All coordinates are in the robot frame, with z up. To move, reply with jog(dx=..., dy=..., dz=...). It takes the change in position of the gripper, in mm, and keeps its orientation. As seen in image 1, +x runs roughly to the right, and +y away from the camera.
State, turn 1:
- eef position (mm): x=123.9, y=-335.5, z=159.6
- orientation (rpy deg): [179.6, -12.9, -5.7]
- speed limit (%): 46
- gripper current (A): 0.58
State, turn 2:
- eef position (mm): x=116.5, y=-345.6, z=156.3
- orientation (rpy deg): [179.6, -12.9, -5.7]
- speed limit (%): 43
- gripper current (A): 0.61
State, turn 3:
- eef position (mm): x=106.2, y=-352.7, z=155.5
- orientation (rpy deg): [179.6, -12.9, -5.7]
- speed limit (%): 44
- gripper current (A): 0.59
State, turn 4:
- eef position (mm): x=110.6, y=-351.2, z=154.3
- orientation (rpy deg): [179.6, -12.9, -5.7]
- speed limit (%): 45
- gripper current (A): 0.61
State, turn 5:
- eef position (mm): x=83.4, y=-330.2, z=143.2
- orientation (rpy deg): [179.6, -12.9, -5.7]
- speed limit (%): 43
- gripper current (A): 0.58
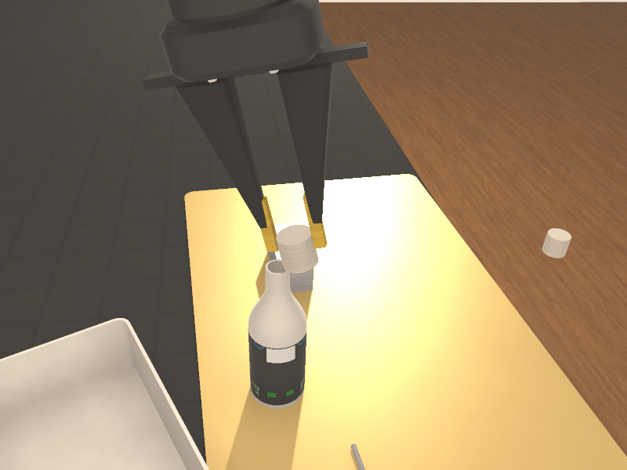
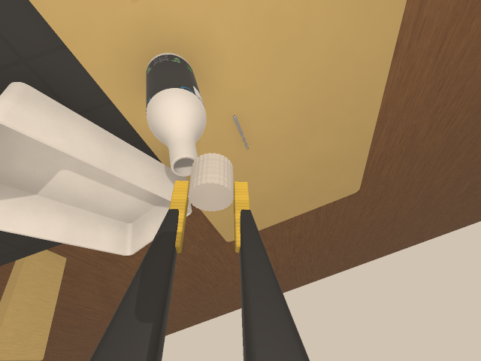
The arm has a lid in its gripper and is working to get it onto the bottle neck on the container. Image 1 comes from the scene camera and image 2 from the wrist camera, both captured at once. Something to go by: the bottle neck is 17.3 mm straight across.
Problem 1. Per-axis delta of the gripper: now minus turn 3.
x=-22.8, y=22.5, z=-12.3
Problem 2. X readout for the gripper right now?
83.4
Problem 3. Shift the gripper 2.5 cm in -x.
jog(dx=-25.0, dy=0.0, dz=0.0)
